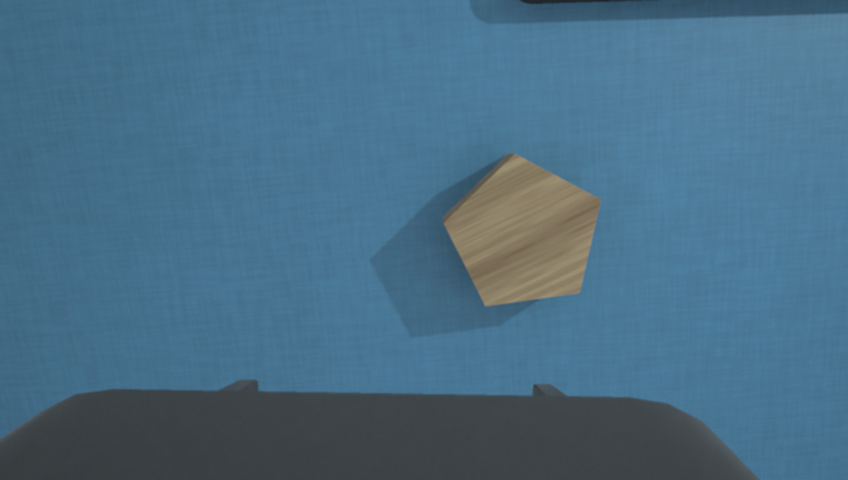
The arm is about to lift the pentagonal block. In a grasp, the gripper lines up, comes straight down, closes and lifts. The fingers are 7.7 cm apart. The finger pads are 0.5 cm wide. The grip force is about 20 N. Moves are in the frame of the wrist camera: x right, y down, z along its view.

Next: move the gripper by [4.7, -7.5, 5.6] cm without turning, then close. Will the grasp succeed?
No
